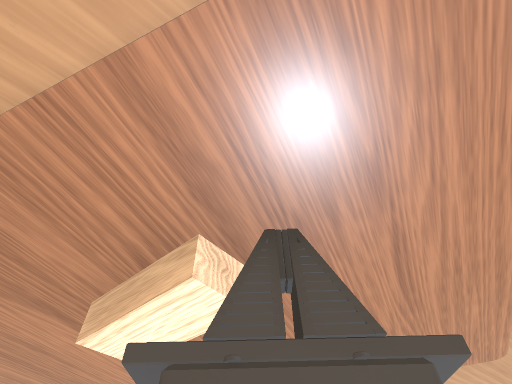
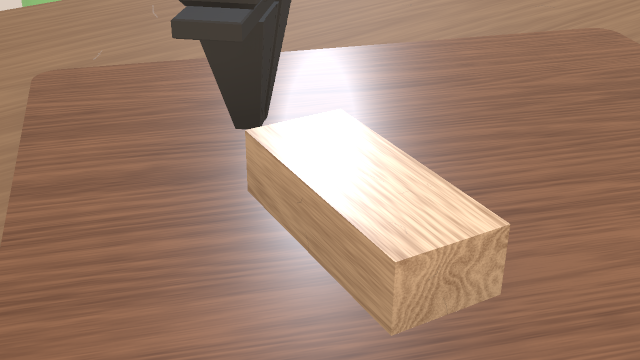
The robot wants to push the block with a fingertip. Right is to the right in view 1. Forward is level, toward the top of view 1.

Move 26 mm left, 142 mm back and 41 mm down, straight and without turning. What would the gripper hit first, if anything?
The block

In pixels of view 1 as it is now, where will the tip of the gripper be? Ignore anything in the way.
(234, 317)

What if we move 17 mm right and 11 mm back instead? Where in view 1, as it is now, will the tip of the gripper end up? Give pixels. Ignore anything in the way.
(318, 252)

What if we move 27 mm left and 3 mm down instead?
(214, 232)

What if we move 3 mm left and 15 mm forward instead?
(274, 211)
